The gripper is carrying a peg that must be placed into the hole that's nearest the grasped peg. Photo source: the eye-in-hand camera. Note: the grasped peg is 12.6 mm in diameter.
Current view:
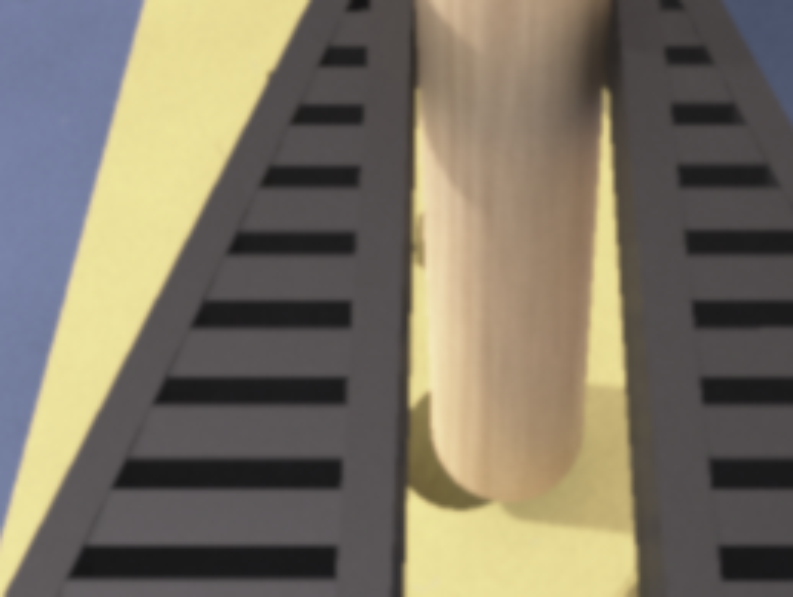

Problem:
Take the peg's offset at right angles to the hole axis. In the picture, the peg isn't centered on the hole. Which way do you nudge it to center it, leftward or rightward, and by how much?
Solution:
Leftward, 3.3 mm

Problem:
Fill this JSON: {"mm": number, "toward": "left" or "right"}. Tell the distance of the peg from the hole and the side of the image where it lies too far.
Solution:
{"mm": 3.3, "toward": "right"}

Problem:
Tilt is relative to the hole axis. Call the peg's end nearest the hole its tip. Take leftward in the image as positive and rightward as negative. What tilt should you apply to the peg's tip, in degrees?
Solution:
-9°

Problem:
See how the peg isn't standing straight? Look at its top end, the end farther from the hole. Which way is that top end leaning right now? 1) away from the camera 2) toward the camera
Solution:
2

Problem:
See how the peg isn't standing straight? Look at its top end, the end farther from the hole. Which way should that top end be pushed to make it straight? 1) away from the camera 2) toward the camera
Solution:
1

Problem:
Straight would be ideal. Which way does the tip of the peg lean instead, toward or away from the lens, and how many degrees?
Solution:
Away from the lens, 13°

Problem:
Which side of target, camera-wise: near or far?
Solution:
Near.

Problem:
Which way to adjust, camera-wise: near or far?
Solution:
Far.

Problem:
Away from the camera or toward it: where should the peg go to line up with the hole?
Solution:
Away from it
